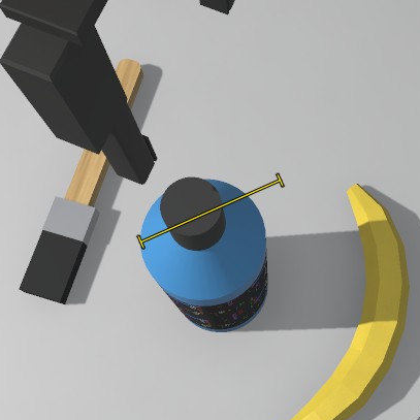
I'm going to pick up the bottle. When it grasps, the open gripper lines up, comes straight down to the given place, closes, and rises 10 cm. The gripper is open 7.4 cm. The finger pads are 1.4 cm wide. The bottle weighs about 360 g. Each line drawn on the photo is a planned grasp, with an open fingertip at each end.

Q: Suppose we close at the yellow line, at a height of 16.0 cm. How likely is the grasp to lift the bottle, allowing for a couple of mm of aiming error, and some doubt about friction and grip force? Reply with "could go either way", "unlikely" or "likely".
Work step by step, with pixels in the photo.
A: Open fingertips: (140, 242) and (280, 180)
Way in: clear.
The fingers overlap it by 2.2 cm from their tips.
Width at the pads: 2.8 cm
Once gripped, the pads press on it head-on.
Weight: about 360 g
Center of mass: (211, 261), 0.2 cm horizontally from the middle of where it's gripped
The pads can hold that.
Answer: likely
